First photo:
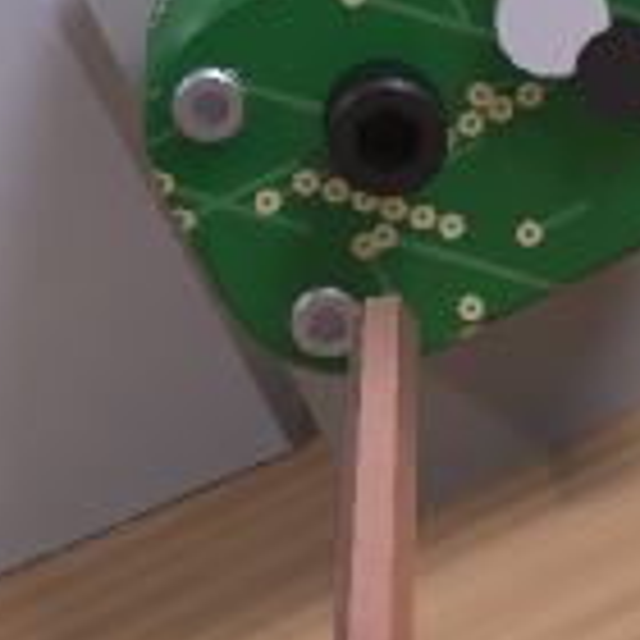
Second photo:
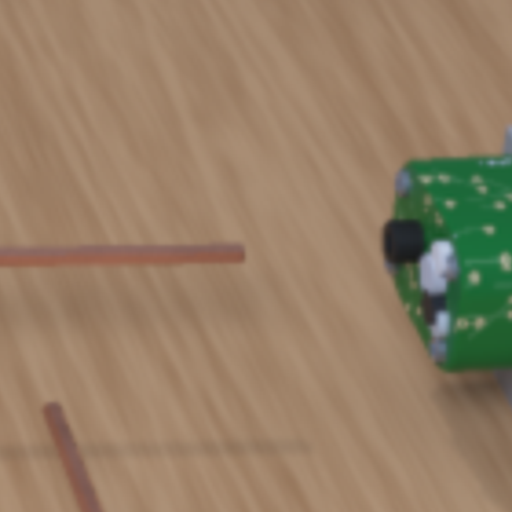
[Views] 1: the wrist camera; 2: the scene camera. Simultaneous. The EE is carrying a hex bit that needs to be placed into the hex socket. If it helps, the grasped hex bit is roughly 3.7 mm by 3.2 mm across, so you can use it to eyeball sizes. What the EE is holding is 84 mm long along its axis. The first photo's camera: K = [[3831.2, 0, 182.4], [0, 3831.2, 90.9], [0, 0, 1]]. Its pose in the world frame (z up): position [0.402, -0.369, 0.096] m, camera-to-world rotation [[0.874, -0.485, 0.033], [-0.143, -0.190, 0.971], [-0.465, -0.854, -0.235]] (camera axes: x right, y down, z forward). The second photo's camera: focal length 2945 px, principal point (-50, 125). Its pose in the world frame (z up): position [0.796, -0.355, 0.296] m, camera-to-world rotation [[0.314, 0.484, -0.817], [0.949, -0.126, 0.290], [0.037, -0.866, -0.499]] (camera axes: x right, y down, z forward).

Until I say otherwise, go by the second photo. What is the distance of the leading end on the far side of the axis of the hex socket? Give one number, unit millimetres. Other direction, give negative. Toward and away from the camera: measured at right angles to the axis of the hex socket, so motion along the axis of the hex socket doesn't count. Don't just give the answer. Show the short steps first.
The second photo: leading end at (243, 253), hex socket at (387, 242)
The first photo: leading end at (384, 321), hex socket at (387, 141)
Let g be the gap along the axis, d the offset away from the second photo's camera, and s the offset downward in the second photo
s ≈ 0.5 mm
In the second photo it looks 24.3 mm out along the axis: 0.96 g + 0.29 d = 24.3
In the first photo it looks 9.9 mm out along the axis: 0.28 g + 0.74 d + 0.62 s = 9.9
Solving: g = 24.2 mm, d = 3.8 mm
Final answer: 3.8
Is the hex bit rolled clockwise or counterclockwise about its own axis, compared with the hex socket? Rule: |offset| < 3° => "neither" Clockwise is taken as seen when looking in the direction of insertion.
Clockwise
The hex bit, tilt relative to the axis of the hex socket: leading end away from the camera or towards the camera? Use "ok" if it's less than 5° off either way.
ok
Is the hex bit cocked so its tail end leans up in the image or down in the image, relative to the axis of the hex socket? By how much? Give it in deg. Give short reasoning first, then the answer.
Leading end at (243, 253)
30 mm back along its center line: (68, 255)
If it were straight, that would be at (70, 262)
The difference has a component of 7.0 px up in the image
At about 5.93 px/mm, that's 7.0 / 5.93 = 1.2 mm
Its tail end leans asin(1.2 / 30) = 2° that way, so its leading end points down in the image
Final answer: 2° up
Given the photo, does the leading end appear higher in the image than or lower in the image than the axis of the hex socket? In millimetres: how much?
0.5 mm lower
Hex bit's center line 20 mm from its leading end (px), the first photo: (379, 460)
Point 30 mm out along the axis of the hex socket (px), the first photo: (416, 295)
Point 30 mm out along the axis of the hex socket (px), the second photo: (215, 252)
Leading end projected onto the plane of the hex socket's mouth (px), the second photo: (381, 246)
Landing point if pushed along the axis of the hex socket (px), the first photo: (365, 194)
